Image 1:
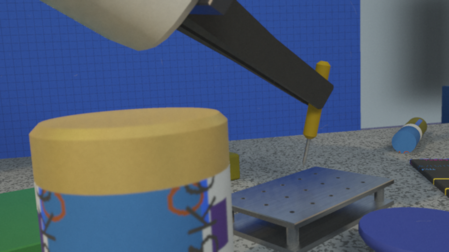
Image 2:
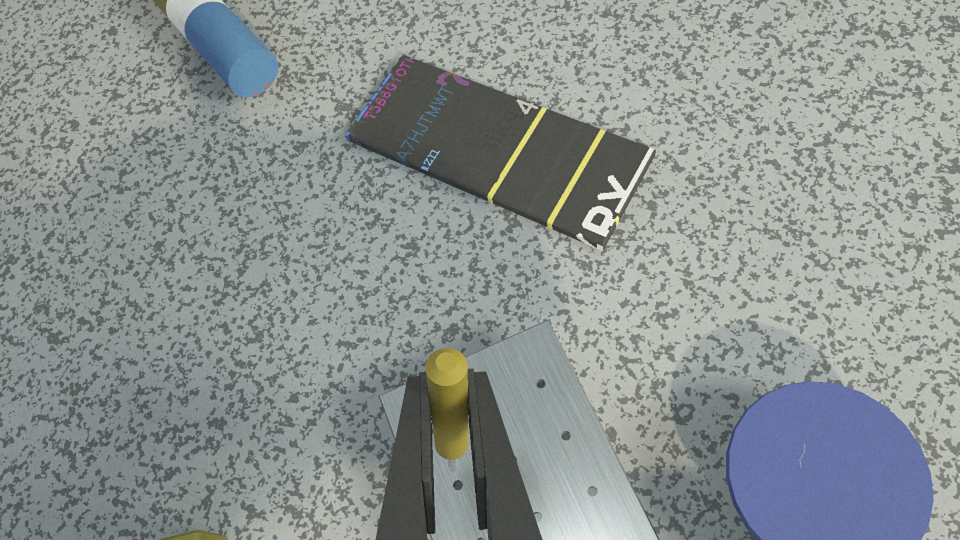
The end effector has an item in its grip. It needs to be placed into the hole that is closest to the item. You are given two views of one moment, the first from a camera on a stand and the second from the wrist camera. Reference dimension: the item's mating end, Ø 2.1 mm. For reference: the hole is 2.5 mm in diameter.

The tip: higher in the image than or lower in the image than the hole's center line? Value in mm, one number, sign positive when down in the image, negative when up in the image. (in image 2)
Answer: -2
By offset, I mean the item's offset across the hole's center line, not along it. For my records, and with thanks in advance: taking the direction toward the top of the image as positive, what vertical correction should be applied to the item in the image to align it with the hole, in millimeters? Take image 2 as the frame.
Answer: -2 mm
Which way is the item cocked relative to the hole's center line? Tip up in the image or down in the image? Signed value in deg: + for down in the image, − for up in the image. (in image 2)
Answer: 9
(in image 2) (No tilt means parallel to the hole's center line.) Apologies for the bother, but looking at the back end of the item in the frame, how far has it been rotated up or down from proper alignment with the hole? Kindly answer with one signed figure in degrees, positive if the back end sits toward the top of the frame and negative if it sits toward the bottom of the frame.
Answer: +9°
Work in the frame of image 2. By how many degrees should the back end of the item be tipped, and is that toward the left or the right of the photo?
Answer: 8°, toward the left.
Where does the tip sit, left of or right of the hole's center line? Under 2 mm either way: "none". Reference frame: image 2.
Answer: none
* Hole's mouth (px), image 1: (299, 179)
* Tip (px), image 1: (303, 167)
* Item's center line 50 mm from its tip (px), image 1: (321, 77)
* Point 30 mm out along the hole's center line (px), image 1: (298, 125)
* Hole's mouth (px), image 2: (457, 485)
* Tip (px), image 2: (453, 471)
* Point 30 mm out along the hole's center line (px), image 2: (435, 463)
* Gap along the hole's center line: 6 mm
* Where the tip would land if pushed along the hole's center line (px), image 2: (457, 475)
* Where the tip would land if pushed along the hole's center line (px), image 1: (303, 178)
